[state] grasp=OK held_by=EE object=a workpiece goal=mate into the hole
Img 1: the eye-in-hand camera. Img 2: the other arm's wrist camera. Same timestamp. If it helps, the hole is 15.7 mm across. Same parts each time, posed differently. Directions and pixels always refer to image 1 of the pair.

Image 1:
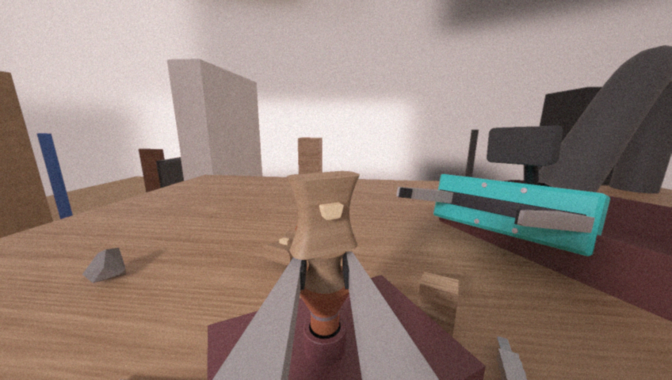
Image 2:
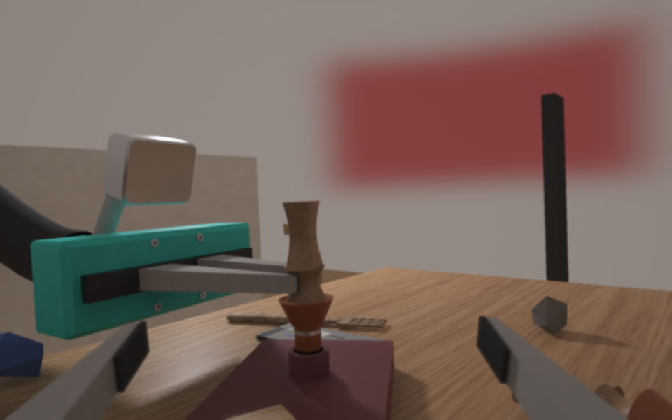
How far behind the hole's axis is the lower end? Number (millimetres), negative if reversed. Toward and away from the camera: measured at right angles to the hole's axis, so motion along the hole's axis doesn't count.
0.0

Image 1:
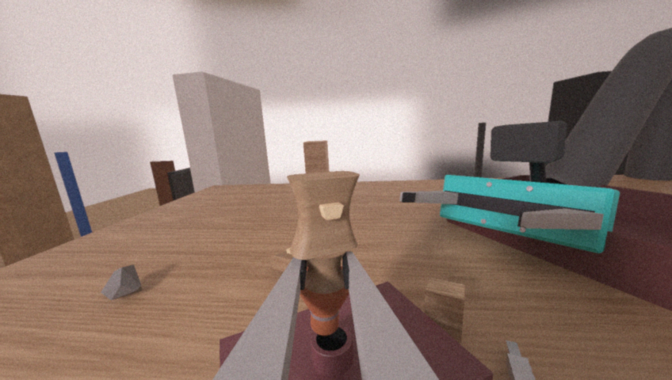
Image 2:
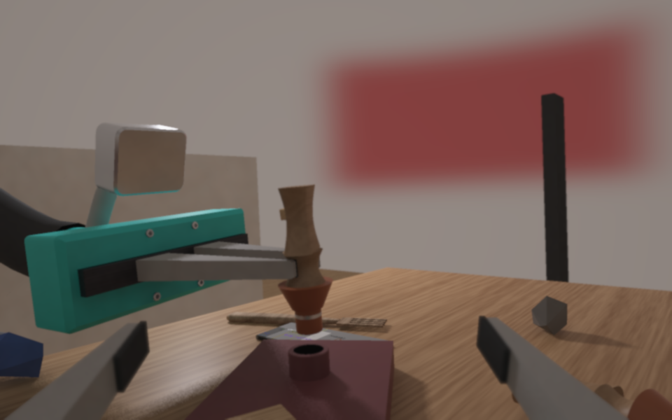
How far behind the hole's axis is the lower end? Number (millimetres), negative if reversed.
-0.6

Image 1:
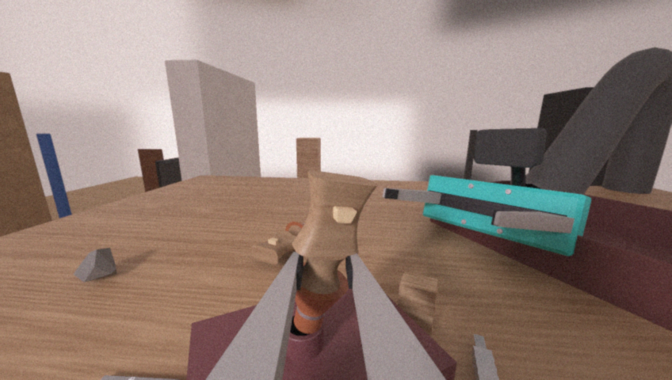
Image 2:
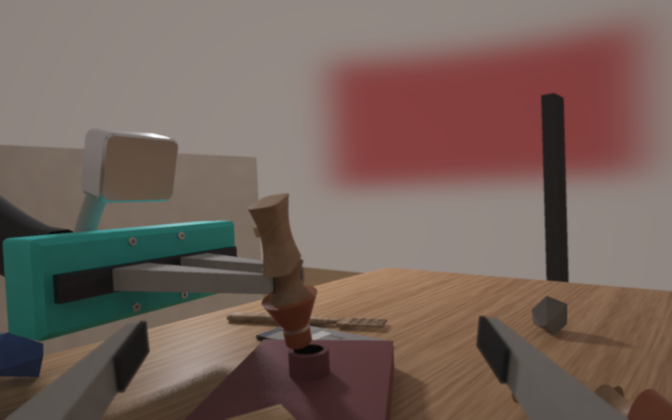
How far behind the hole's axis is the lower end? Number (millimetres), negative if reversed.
-3.9

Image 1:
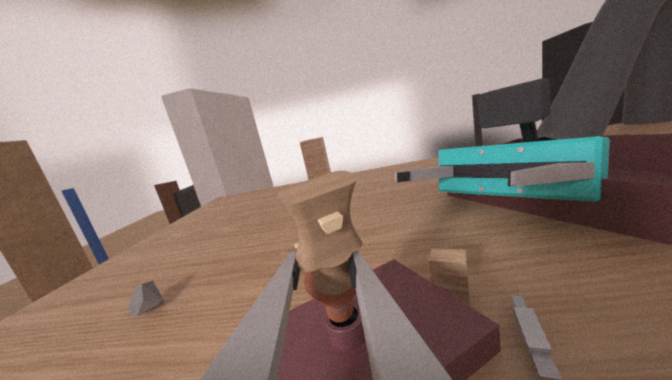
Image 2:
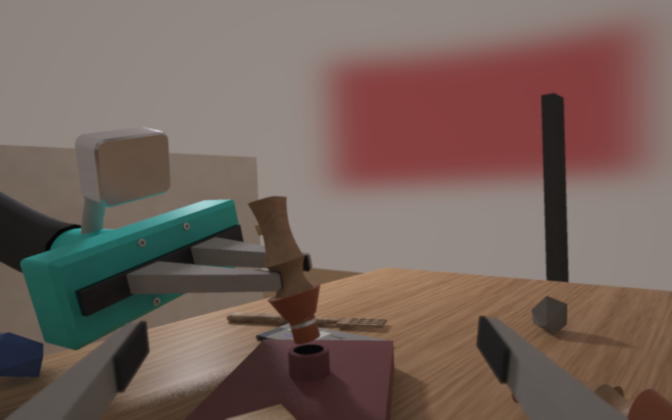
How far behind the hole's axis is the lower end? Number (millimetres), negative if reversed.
-1.0

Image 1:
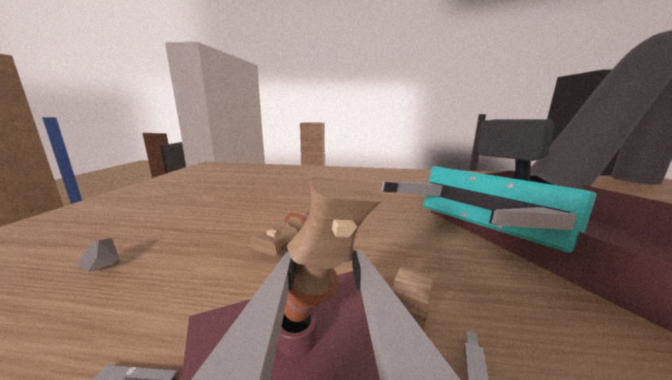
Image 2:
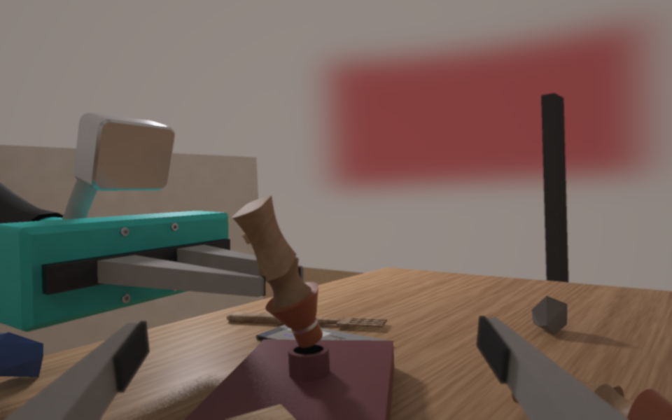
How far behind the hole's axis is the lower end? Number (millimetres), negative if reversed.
1.7
